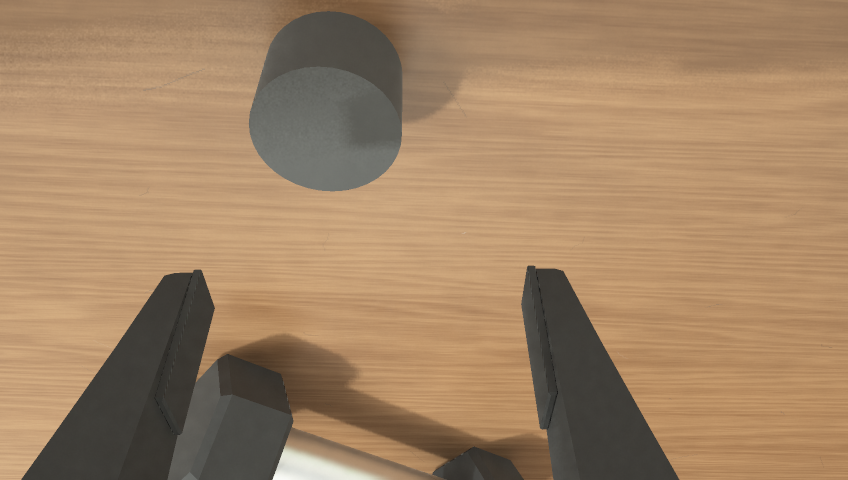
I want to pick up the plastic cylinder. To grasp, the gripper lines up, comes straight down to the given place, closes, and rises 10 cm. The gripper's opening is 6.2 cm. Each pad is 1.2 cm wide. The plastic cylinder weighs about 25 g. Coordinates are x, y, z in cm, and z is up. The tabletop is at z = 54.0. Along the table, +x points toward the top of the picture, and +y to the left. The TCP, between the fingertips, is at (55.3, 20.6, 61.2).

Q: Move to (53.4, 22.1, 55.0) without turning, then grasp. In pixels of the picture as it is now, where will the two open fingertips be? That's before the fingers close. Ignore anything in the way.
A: (217, 166) and (436, 163)

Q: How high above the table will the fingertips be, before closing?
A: 1.0 cm

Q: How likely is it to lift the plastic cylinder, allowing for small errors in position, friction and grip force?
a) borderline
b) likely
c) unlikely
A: c
